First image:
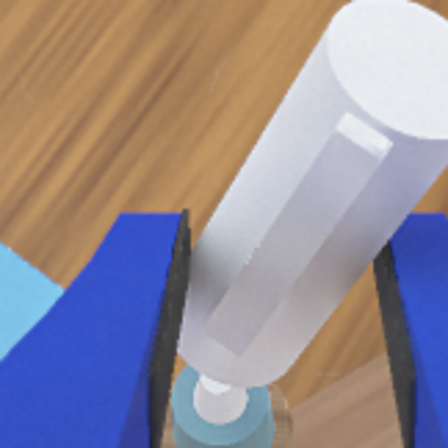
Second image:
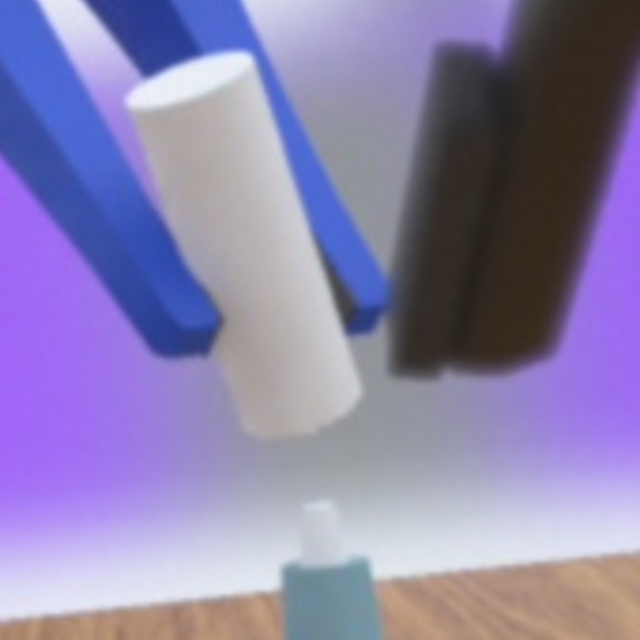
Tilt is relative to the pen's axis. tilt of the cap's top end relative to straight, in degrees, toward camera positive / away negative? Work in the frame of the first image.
-9°
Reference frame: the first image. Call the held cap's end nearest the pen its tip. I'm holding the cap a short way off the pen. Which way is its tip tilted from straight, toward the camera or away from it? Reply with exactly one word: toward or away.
toward
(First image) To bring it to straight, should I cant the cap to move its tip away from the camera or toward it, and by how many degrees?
Tip away from the camera, 9°
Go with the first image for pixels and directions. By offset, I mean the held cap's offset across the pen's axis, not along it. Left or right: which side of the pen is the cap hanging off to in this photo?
right
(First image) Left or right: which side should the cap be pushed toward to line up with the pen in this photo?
left
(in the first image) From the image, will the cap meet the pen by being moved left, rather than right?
Yes
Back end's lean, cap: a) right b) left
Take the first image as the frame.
a
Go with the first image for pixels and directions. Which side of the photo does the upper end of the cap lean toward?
The right.
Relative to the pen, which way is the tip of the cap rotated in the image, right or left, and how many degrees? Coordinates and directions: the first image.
Left, 23 degrees
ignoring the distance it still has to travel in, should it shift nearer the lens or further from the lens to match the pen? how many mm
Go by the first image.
nearer the lens, 1.4 mm
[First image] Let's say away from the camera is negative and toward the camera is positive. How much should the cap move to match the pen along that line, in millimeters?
+1.4 mm
